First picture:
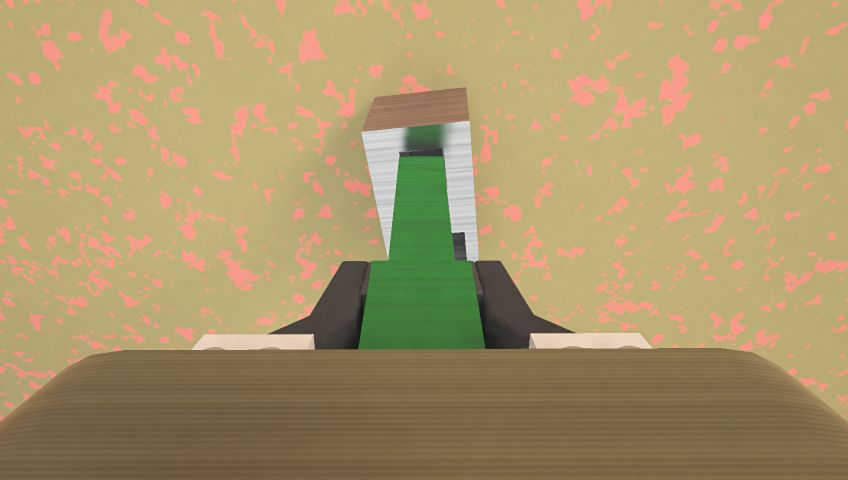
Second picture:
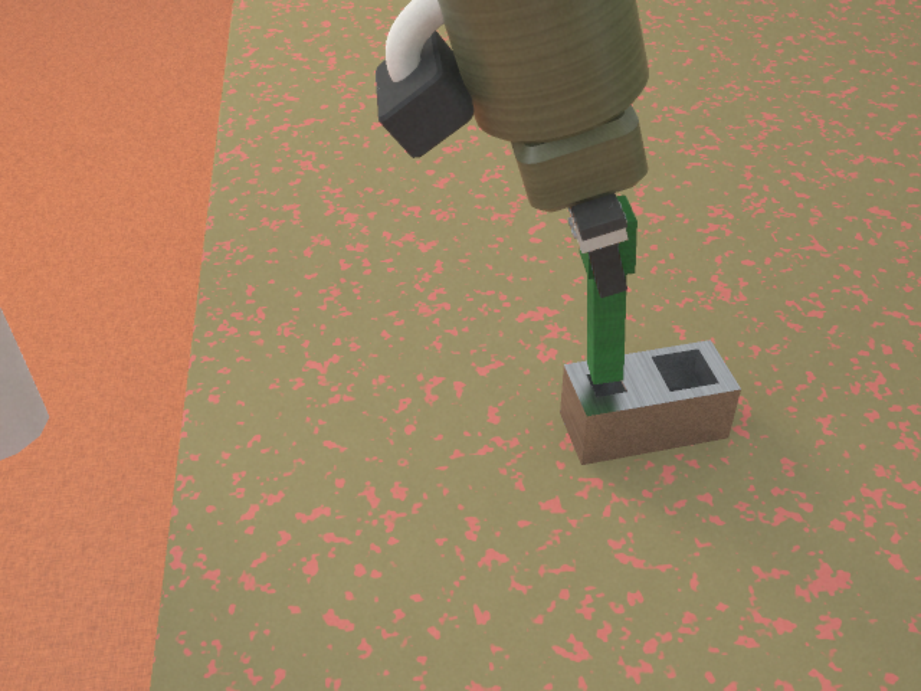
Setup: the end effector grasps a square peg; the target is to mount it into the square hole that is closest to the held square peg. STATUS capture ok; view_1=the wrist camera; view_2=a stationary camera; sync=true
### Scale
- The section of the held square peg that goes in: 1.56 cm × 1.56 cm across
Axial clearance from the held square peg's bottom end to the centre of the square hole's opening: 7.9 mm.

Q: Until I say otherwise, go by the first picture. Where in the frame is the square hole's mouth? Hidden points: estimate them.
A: [423, 170]
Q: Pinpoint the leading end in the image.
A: [421, 176]
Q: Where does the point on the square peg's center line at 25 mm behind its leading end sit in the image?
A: [421, 209]
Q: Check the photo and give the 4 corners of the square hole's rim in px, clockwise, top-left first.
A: [398, 153], [442, 148], [446, 187], [405, 190]
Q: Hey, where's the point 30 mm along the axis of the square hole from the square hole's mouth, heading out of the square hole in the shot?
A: [418, 213]
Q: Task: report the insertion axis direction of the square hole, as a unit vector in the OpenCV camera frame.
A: [0.05, -0.59, 0.81]
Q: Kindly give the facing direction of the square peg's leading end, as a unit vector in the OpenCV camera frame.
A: [0.00, -0.53, 0.85]
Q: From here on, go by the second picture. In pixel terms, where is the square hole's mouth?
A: [606, 383]
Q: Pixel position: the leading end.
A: [605, 372]
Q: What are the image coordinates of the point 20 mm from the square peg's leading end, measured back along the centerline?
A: [605, 343]
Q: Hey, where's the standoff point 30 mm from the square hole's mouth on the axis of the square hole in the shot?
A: [612, 340]
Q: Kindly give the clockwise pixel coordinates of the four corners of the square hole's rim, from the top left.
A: [587, 375], [616, 370], [626, 391], [597, 396]
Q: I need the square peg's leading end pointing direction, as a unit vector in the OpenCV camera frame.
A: [0.09, 0.76, 0.64]
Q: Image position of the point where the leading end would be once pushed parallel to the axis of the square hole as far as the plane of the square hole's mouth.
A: [603, 383]
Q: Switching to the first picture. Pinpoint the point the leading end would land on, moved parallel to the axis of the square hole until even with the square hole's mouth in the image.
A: [422, 166]
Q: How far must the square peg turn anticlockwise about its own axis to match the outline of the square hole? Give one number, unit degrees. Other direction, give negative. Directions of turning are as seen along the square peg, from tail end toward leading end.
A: +7
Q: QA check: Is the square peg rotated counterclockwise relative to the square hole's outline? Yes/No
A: No
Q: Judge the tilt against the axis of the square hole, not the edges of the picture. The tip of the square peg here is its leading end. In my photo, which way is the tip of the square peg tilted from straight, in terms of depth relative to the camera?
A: Away from the camera
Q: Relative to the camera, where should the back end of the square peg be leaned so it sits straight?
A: Away from the camera
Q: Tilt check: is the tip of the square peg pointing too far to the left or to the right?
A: left
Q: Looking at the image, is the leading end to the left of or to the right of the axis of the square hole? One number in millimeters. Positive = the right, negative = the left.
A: -0.4
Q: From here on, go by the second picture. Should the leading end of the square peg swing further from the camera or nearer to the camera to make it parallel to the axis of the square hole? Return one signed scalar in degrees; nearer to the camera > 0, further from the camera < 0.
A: -2
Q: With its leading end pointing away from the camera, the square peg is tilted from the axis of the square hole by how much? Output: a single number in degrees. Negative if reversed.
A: -2
